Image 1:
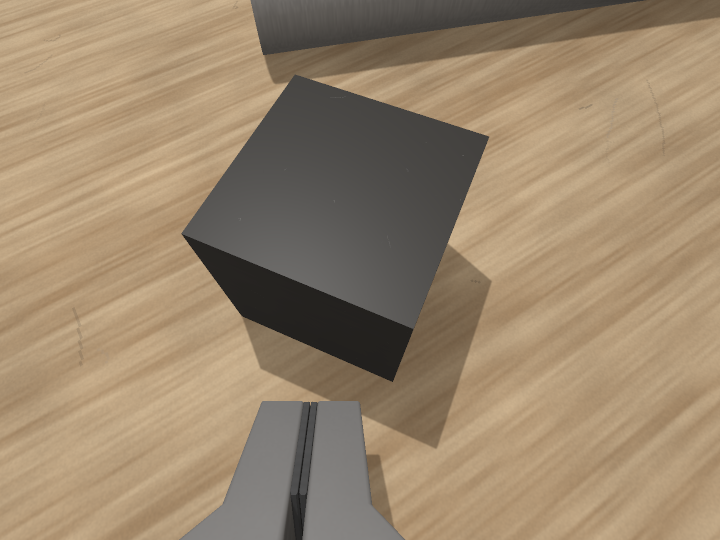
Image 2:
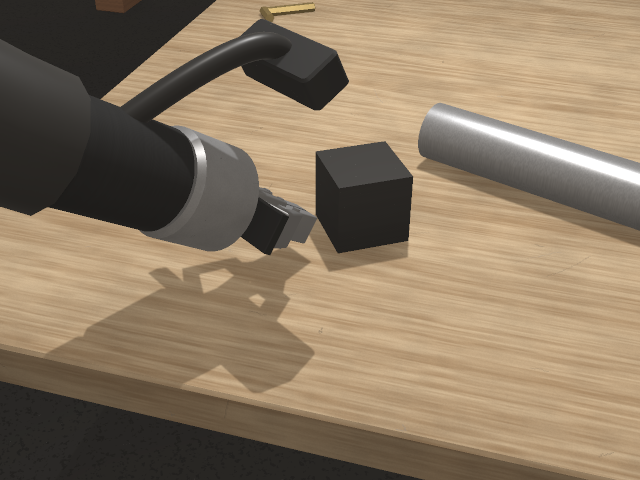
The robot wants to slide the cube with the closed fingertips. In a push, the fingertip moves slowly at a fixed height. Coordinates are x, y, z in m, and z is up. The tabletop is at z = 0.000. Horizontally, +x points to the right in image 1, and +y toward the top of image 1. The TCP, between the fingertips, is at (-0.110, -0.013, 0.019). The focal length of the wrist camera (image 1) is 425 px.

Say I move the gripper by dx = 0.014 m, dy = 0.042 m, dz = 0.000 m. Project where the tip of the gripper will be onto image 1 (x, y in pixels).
(372, 264)

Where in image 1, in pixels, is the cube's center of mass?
(347, 239)

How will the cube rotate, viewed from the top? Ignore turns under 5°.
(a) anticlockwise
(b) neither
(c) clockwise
a

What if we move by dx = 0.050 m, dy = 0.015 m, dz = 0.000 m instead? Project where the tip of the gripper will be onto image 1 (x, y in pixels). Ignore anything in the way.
(525, 366)

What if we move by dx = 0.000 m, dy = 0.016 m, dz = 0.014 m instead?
(310, 344)

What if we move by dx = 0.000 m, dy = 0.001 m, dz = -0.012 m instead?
(317, 432)

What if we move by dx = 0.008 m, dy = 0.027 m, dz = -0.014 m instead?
(349, 333)
